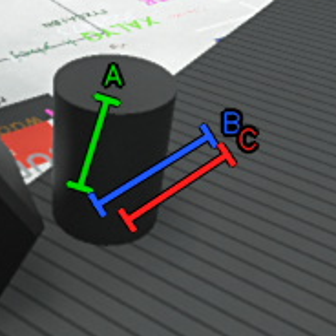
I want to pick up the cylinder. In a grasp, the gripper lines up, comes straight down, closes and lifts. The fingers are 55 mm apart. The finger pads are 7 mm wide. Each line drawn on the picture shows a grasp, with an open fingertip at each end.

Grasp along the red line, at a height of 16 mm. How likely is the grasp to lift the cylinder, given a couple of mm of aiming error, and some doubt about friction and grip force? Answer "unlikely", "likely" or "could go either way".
unlikely
